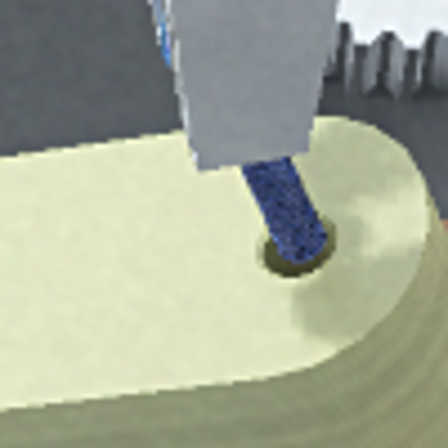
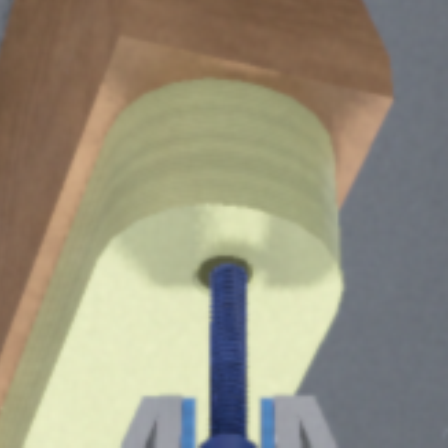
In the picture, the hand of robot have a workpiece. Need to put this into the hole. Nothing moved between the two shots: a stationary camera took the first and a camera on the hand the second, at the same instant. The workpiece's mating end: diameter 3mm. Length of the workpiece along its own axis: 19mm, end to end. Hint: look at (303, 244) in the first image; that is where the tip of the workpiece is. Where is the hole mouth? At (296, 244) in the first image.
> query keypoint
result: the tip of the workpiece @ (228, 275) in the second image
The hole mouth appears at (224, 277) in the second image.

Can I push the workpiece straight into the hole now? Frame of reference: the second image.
Yes. It's lined up and straight, so guide it straight in.
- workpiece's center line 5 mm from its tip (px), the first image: (278, 191)
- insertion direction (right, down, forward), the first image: [0.35, 0.53, 0.77]
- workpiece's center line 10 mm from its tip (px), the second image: (228, 381)
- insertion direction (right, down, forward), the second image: [0.00, -0.57, 0.82]
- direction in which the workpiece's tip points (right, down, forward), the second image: [0.00, -0.58, 0.82]
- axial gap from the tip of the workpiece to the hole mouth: 0.2 mm
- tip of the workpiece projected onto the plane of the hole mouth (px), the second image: (228, 274)
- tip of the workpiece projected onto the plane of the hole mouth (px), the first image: (304, 245)
